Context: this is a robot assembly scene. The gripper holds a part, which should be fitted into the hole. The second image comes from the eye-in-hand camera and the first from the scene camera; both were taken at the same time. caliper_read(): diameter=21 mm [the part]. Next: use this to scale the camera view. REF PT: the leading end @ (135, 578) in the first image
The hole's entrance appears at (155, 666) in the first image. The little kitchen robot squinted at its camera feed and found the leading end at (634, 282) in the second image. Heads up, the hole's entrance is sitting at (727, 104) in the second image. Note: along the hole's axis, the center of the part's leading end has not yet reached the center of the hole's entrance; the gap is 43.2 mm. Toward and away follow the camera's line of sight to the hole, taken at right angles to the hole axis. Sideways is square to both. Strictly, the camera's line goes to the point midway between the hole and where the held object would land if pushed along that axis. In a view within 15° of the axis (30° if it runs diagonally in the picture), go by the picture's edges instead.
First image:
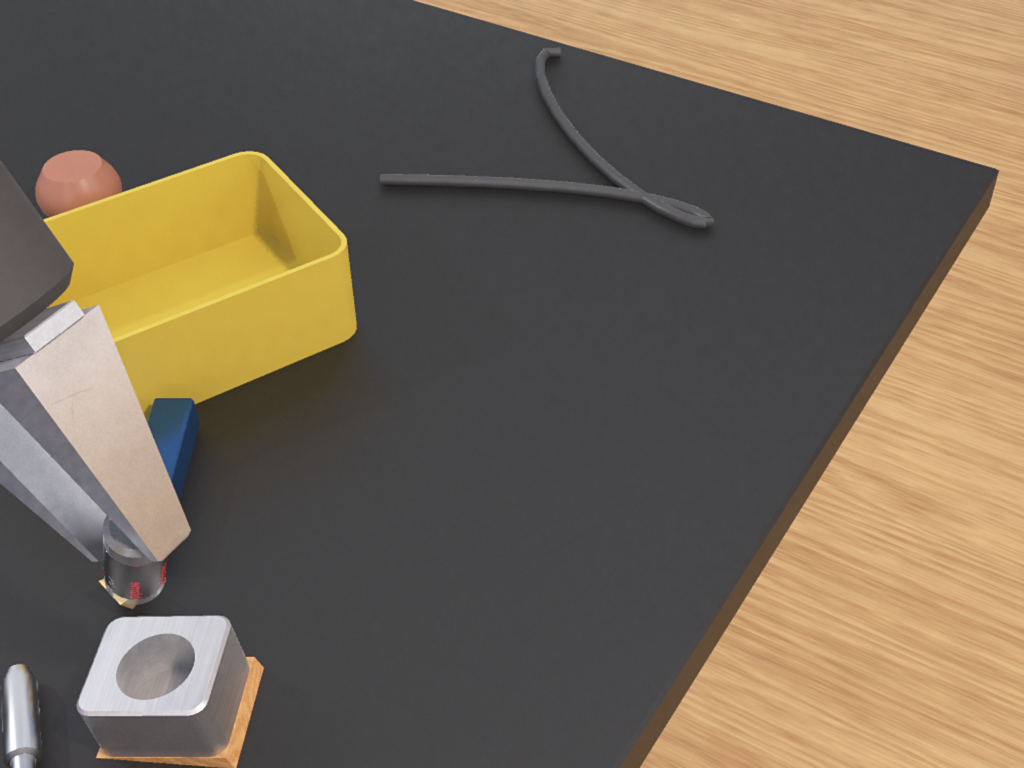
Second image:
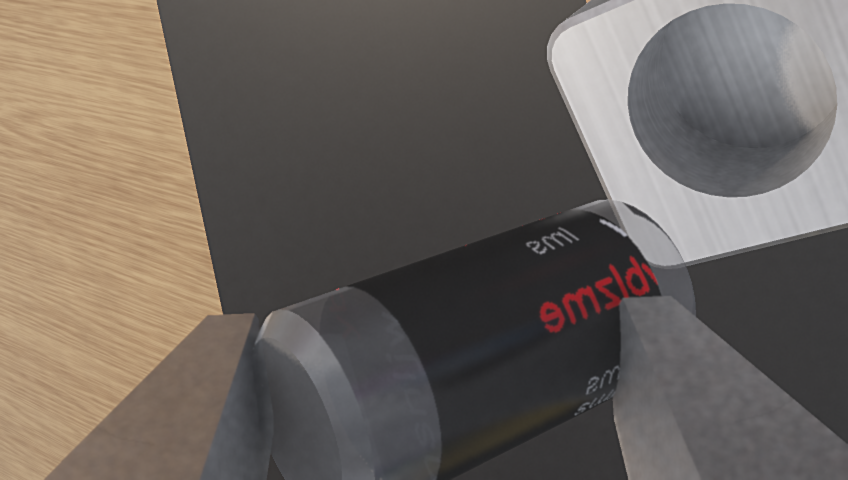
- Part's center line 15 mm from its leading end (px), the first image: (135, 562)
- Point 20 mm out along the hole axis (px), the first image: (138, 632)
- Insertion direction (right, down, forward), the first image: [0.14, 0.74, 0.66]
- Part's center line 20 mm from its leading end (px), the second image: (503, 337)
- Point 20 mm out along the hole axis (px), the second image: (698, 153)
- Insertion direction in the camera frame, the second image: [0.44, -0.43, 0.79]
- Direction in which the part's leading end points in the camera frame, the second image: [0.81, -0.26, 0.53]
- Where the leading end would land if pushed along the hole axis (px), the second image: (709, 150)
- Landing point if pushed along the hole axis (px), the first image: (173, 652)
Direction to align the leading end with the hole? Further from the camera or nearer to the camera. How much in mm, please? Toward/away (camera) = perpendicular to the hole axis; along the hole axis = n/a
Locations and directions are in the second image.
Nearer, 7.7 mm
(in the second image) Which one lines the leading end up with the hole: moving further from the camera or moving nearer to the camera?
Nearer
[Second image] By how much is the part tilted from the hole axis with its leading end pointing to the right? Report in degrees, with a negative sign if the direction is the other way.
26
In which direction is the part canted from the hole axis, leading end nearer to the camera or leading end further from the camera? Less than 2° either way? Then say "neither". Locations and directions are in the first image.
Further
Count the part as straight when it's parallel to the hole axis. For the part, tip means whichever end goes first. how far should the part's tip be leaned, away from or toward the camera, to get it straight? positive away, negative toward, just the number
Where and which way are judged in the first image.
-26°
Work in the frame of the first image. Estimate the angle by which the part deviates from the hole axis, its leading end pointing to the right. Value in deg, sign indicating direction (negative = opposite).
-10
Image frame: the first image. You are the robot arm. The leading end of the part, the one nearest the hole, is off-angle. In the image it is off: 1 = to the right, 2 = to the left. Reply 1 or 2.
2
